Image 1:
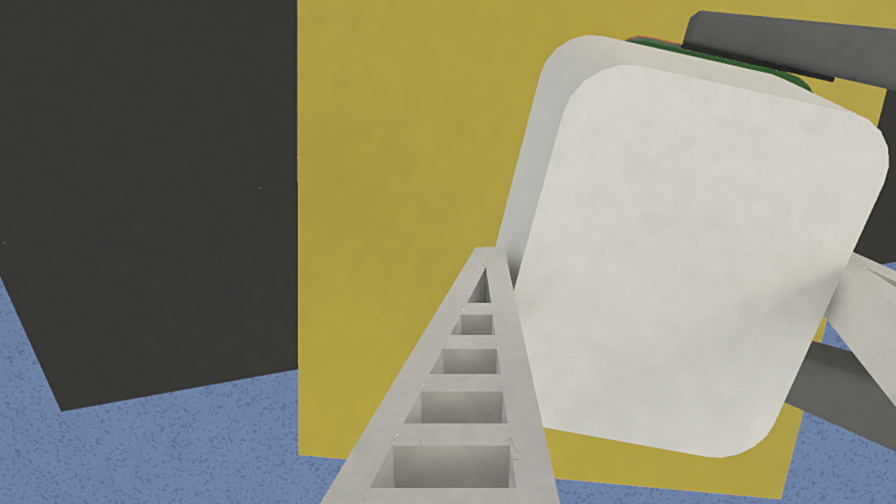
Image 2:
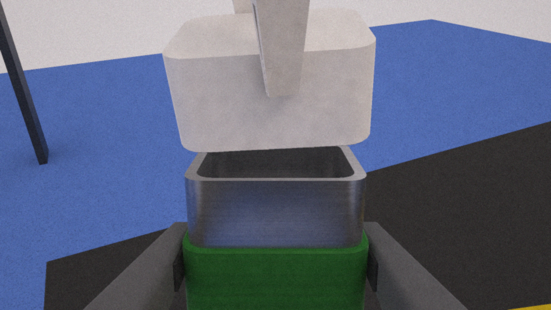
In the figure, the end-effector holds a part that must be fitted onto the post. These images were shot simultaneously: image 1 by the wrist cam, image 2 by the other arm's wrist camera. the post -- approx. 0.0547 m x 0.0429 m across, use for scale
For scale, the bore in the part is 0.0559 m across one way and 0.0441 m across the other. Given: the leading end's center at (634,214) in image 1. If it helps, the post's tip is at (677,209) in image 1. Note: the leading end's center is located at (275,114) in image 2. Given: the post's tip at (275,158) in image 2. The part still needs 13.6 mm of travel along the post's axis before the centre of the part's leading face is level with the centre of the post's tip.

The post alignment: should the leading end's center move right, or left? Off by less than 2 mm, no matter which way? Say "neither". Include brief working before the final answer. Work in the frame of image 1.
Leading end at (634,214), post at (677,209)
Gap along the axis ≈ 13.6 mm
Pushed straight on, it lands at (636,199)
Its miss has a component of 41.4 px left
Scale that way ≈ 5.17 px/mm
Offset = 41.4 / 5.17 = 8.0 mm
So: Right

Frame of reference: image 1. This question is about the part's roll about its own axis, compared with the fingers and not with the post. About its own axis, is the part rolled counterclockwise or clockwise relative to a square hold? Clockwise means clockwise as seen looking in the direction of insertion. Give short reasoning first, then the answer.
Across its leading end, its midline runs from (589,350) to (687,55)
Square in the fingers, that would run from (620,353) to (651,51)
So it's rolled about 12° clockwise
So: Clockwise

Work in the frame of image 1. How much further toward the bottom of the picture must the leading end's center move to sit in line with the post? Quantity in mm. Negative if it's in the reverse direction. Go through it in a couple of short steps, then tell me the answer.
Leading end at (634,214), post at (677,209)
Gap along the axis ≈ 13.6 mm
Pushed straight on, it lands at (636,199)
Its miss has a component of 8.1 px toward the top of the picture
Scale that way ≈ 4.9 px/mm
Offset = 8.1 / 4.9 = 1.7 mm
So: 1.7

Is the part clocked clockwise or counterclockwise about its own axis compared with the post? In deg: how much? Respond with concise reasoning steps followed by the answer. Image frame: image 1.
Across its leading end, its midline runs from (589,350) to (687,55)
Matched to the post, that would run from (592,351) to (684,54)
So it's rolled about 1° clockwise
So: Clockwise, 1°

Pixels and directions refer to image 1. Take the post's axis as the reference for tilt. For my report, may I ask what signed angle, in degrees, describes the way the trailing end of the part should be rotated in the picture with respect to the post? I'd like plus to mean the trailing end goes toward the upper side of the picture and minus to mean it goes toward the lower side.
+7°

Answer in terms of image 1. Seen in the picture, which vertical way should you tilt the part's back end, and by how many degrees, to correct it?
Up, 7°

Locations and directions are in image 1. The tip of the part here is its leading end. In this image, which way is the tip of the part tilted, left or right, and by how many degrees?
Left, 14 degrees

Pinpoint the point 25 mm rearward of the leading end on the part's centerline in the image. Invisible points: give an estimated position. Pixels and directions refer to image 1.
(670,270)

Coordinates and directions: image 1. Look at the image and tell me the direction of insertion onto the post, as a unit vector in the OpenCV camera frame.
[0.25, -0.27, 0.93]

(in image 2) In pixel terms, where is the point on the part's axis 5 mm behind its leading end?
(274,100)

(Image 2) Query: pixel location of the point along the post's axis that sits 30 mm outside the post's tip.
(275,67)

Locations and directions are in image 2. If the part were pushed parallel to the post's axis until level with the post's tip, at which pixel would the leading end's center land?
(275,152)
